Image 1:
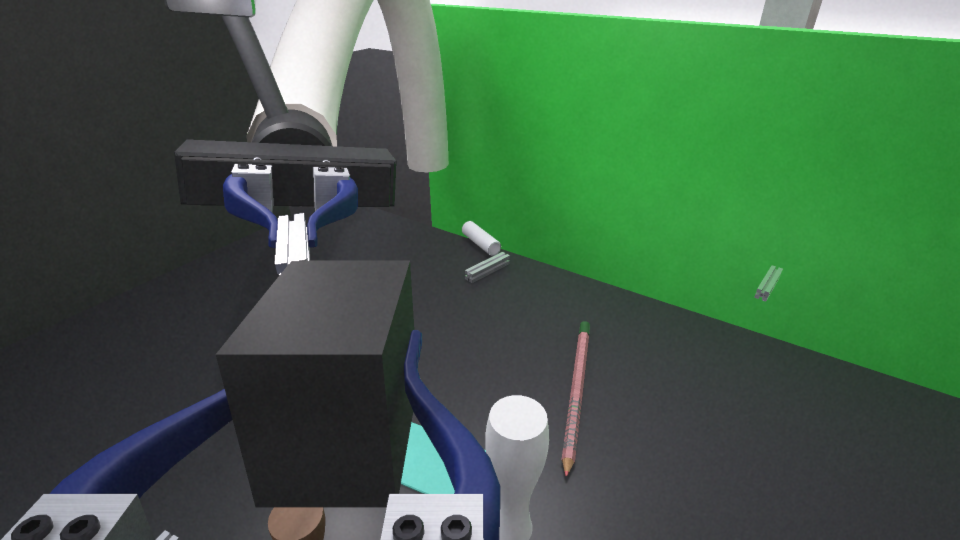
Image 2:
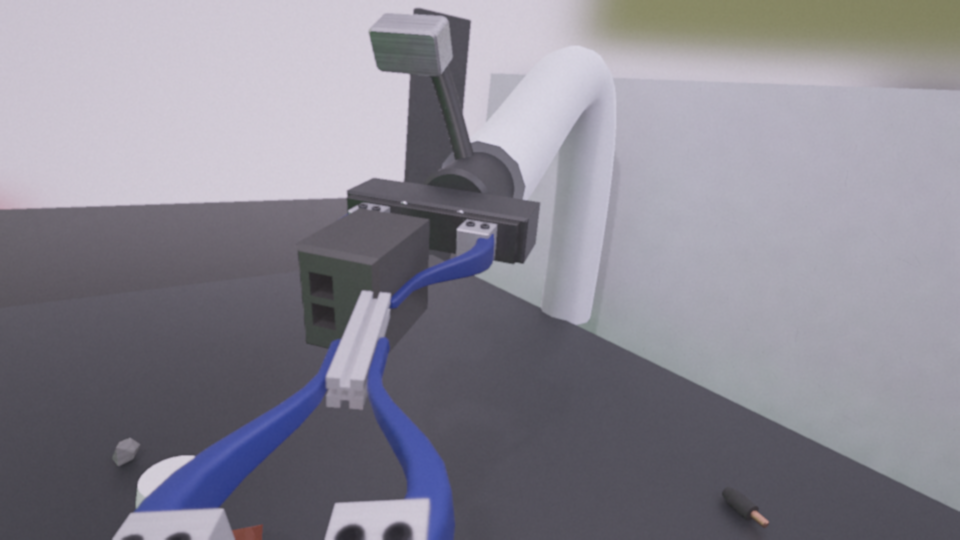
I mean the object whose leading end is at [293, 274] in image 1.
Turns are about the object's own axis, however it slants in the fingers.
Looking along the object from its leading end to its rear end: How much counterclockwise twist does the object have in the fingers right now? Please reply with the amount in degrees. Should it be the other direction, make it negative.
9
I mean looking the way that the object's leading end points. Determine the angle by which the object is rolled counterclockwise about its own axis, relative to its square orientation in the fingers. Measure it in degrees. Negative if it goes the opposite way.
-9
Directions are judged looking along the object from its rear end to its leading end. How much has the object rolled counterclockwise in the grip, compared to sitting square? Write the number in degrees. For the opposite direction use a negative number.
-9
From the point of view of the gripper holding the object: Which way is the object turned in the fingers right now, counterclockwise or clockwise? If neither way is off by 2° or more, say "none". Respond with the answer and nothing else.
clockwise
